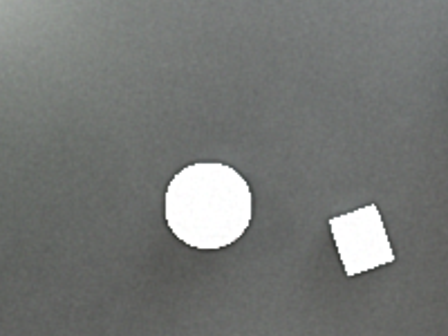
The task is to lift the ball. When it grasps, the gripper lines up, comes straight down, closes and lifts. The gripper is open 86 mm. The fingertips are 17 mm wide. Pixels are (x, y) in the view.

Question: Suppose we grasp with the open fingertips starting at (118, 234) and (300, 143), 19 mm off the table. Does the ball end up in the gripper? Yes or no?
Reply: Yes
